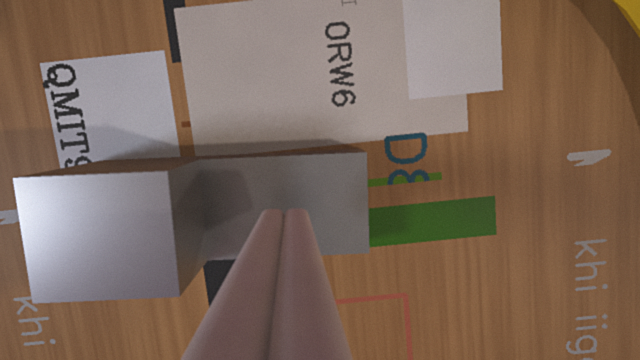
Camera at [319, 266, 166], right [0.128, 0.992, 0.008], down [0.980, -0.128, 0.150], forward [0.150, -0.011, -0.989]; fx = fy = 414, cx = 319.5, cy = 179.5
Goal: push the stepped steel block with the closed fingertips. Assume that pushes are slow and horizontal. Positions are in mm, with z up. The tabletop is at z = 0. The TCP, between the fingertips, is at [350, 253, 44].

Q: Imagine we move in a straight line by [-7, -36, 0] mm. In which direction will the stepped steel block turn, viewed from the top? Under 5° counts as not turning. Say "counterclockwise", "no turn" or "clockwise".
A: no turn

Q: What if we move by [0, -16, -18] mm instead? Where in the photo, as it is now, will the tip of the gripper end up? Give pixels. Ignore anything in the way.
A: [244, 218]

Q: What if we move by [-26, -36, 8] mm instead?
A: [141, 160]
